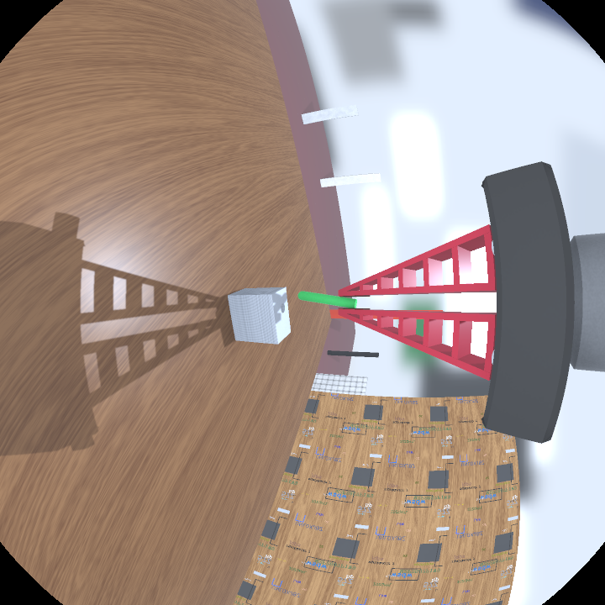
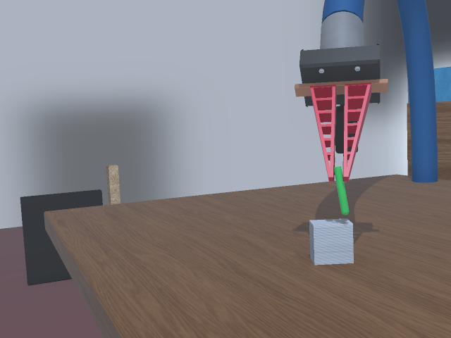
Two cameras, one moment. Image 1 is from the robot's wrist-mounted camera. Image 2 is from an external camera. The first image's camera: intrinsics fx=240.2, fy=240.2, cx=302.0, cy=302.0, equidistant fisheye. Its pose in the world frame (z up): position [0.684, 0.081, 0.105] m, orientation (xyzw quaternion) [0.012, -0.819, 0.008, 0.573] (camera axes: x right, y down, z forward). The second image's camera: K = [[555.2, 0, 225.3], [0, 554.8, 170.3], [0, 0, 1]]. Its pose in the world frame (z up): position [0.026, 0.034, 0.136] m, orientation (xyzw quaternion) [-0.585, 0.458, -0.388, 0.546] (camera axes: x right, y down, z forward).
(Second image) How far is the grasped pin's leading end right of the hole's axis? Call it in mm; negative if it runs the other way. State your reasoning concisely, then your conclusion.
Tip at (345, 214), hole at (335, 222)
Gap along the axis ≈ 8.4 mm
Pushed straight in, it lands at (346, 224)
Its miss has a component of 10.3 px right
Scale that way ≈ 1.14 px/mm
Offset = 10.3 / 1.14 = 9.0 mm
Answer: +9.0

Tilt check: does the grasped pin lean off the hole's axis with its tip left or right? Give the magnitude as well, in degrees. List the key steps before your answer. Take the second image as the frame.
Tip at (345, 214)
30 mm back along its center line: (339, 181)
If it were straight, that would be at (345, 181)
The difference has a component of 5.1 px left
At about 1.16 px/mm, that's 5.1 / 1.16 = 4.4 mm
Its back end leans asin(4.4 / 30) = 8° that way, so its tip points right
Answer: 8 degrees right

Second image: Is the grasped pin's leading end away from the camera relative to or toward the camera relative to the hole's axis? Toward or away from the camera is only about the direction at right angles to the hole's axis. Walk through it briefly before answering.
The second image: tip at (345, 214), hole at (335, 222)
The first image: tip at (298, 294), hole at (282, 308)
Let g be the gap along the axis, d the offset away from the second image's camera, and s the offset to the right in the second image
s ≈ 9.0 mm
In the second image it looks 6.3 mm out along the axis: 0.98 g + 0.2 d = 6.3
In the first image it looks 11.3 mm out along the axis: 0.91 g - 0.42 d - 0.03 s = 11.3
Solving: g = 8.4 mm, d = -9.4 mm
Answer: toward
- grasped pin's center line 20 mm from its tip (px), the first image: (323, 298)
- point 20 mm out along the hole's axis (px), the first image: (309, 308)
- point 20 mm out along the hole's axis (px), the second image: (335, 200)
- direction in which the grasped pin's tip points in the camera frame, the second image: [0.17, 0.98, 0.00]
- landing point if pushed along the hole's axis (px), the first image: (287, 295)

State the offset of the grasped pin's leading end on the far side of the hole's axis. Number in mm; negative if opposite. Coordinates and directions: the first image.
+9.1
